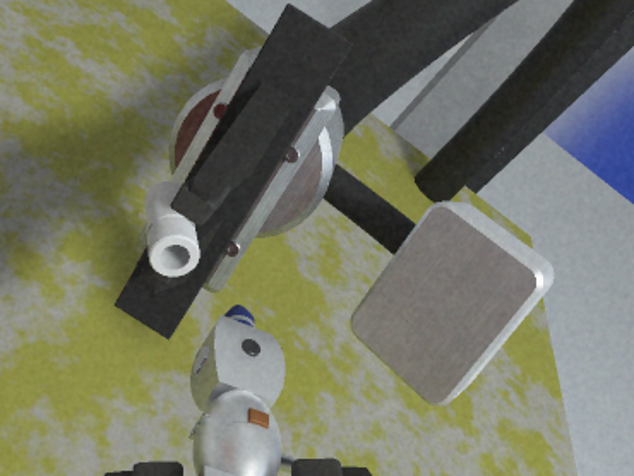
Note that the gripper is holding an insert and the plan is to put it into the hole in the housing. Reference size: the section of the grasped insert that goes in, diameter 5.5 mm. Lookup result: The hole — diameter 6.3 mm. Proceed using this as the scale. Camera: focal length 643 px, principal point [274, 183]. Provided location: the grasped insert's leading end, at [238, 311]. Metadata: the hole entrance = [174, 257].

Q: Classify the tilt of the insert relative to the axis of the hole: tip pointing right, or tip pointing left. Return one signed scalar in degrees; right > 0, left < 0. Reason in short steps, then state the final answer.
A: Tip at [238, 311]
30 mm back along its center line: [237, 462]
If it were straight, that would be at [275, 462]
The difference has a component of 37.8 px left
At about 7.84 px/mm, that's 37.8 / 7.84 = 4.8 mm
Its rear end leans asin(4.8 / 30) = 9° that way, so its tip points right
So: 9
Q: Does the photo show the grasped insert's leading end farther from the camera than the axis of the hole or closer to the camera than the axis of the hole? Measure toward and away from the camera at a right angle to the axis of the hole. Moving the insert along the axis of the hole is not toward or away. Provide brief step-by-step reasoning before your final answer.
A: Tip at [238, 311], hole at [174, 257]
Gap along the axis ≈ 26.5 mm
Pushed straight in, it lands at [217, 226]
Its miss has a component of 21.7 px closer to the camera
Scale that way ≈ 4.02 px/mm
Offset = 21.7 / 4.02 = 5.4 mm
So: Closer
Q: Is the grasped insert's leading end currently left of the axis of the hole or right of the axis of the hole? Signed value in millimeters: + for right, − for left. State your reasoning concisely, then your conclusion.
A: Tip at [238, 311], hole at [174, 257]
Gap along the axis ≈ 26.5 mm
Pushed straight in, it lands at [217, 226]
Its miss has a component of 47.3 px right
Scale that way ≈ 4.92 px/mm
Offset = 47.3 / 4.92 = 9.6 mm
So: 9.6
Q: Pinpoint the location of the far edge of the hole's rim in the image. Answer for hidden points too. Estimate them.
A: [177, 269]
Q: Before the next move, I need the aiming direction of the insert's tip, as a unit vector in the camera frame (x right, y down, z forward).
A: [-0.05, -0.47, 0.88]
